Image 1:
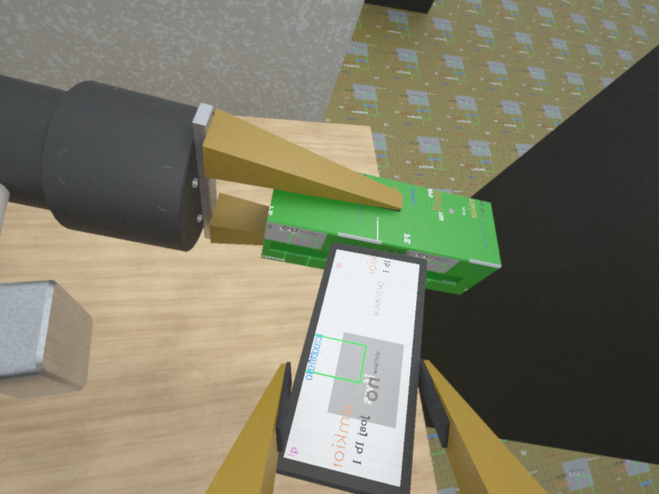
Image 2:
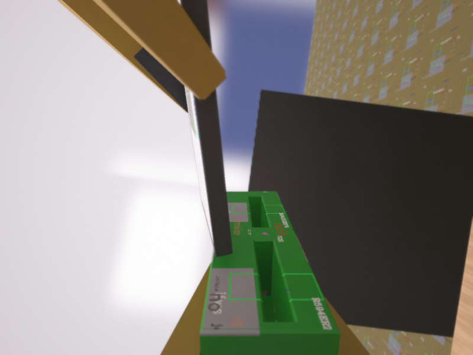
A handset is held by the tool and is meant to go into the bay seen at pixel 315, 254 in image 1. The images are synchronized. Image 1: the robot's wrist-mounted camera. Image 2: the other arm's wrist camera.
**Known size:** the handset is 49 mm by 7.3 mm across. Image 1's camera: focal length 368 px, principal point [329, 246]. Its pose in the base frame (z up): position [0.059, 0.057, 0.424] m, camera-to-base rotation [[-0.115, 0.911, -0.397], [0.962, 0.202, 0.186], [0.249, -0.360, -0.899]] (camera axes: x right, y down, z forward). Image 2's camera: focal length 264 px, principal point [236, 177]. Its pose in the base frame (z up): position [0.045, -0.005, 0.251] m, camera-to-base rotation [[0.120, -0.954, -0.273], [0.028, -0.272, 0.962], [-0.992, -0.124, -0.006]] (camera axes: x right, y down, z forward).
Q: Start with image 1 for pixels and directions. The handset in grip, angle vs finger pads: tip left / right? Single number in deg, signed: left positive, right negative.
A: -13

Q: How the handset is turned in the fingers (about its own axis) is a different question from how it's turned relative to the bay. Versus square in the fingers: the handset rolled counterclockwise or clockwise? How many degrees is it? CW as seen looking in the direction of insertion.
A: clockwise, 1°

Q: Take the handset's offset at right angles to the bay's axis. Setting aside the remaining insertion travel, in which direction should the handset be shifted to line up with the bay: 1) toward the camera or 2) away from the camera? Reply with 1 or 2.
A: 2

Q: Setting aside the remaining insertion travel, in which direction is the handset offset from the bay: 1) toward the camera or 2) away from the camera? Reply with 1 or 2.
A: 1

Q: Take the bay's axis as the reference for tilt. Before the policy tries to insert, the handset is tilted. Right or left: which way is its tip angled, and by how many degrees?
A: Right, 8 degrees

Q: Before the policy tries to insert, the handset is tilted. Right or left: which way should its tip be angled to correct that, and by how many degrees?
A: Left, 8 degrees

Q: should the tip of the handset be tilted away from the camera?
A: no

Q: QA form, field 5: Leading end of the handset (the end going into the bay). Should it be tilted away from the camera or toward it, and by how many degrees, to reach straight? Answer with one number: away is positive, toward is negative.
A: -6°

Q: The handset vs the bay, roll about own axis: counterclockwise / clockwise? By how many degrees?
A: counterclockwise, 14°

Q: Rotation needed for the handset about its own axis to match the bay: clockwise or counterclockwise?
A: clockwise
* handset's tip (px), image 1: [378, 253]
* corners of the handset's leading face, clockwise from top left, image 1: [333, 242], [424, 258], [422, 264], [333, 248]
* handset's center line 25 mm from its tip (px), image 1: [370, 294]
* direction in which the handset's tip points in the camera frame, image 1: [0.21, -0.78, 0.58]
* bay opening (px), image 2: [270, 270]
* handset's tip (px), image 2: [214, 225]
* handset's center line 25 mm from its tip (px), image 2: [209, 181]
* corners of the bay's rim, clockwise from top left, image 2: [254, 239], [273, 239], [294, 320], [265, 320]
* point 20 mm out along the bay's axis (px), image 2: [272, 226]
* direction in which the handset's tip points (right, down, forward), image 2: [0.07, 0.91, 0.41]
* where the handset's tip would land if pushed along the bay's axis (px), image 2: [215, 236]
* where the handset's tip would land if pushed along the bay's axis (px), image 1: [378, 243]

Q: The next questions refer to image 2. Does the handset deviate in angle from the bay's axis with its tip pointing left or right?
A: right

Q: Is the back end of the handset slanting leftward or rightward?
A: It slants leftward.
